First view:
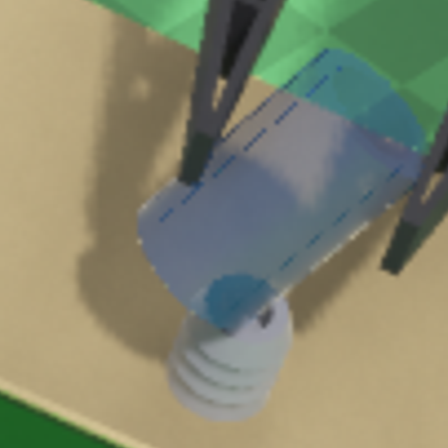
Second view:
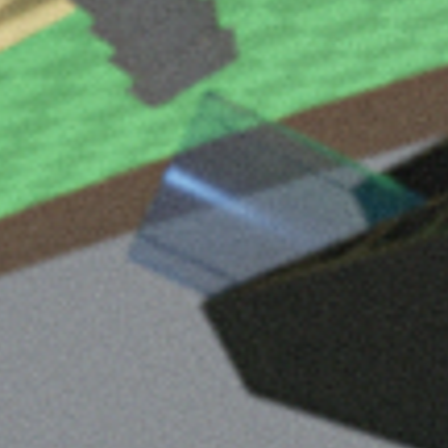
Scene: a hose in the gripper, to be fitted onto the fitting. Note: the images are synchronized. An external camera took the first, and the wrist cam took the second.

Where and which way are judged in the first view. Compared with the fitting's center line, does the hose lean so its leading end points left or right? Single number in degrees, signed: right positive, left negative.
-25.2
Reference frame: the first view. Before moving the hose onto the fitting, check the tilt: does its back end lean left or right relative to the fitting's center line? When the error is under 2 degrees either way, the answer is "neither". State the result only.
right
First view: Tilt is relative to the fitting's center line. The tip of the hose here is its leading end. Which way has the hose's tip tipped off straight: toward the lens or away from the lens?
Toward the lens, by 21.5°.
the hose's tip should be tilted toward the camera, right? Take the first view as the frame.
no
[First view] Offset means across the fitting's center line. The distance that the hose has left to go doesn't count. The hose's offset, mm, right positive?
-8 mm
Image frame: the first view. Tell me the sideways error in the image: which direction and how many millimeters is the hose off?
Left, 8 mm
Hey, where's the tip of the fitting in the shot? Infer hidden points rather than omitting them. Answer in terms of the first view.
[247, 308]
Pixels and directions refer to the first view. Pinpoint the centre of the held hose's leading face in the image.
[193, 266]
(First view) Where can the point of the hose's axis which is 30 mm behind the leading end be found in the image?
[365, 121]
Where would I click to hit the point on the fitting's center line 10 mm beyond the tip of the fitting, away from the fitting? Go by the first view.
[266, 260]
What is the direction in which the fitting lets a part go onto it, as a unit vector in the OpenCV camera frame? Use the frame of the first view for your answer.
[-0.28, 0.57, 0.77]
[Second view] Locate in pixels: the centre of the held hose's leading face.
[165, 172]
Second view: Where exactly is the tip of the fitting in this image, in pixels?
[197, 85]
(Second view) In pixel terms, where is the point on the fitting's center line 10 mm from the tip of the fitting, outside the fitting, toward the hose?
[246, 166]
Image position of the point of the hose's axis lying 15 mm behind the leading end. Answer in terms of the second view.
[295, 236]
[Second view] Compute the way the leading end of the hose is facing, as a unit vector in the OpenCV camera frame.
[-0.90, -0.42, -0.07]
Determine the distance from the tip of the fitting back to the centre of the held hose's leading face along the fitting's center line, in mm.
6 mm
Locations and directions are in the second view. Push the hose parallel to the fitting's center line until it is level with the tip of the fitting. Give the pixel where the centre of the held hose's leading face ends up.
[134, 123]
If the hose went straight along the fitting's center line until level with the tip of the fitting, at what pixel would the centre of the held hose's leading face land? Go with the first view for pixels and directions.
[182, 295]
